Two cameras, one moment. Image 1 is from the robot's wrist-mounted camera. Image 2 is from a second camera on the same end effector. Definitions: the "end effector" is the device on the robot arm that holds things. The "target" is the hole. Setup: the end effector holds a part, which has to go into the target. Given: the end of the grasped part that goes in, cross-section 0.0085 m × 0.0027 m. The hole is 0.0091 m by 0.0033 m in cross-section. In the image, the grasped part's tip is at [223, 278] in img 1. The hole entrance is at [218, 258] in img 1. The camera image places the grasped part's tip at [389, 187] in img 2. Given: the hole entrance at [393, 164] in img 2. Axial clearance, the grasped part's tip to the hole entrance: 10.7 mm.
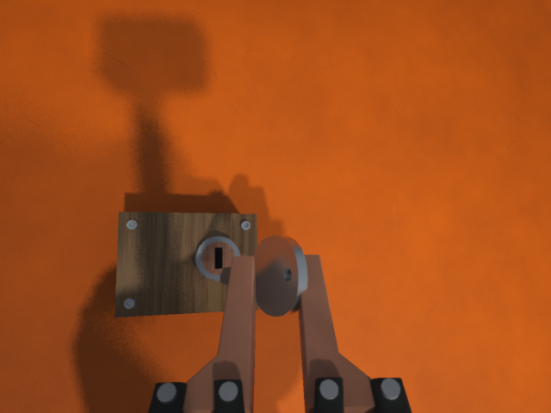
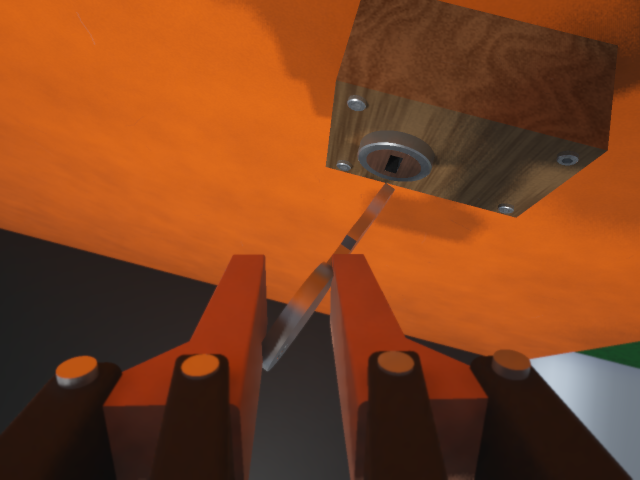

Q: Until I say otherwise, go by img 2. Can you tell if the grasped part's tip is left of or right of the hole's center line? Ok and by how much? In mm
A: Right, 0.4 mm
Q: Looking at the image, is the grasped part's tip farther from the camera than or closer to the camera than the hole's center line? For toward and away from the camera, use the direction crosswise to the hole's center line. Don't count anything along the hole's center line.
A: Closer
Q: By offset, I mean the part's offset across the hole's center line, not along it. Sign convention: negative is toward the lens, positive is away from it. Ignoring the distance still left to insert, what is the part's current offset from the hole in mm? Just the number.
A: -8.5
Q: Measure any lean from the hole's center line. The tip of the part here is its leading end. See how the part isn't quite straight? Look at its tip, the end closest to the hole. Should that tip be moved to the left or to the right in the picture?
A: Left
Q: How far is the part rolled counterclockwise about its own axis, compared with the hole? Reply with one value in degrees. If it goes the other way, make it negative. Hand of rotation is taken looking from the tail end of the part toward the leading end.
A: 0
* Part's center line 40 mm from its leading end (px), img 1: [283, 275]
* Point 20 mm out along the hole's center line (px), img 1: [225, 256]
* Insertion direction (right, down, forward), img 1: [-0.28, 0.15, 0.95]
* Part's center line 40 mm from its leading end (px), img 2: [288, 327]
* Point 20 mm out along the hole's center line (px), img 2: [375, 234]
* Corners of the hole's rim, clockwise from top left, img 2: [390, 154], [403, 158], [396, 173], [384, 170]
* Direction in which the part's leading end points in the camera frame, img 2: [0.58, -0.78, 0.22]
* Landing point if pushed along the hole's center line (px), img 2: [399, 148]
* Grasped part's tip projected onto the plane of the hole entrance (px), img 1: [219, 278]
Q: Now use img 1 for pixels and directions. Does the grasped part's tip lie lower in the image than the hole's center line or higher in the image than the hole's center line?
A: Lower
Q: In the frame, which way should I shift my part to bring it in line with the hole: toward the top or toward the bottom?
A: top
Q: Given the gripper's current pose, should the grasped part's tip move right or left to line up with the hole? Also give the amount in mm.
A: Left, 0.5 mm
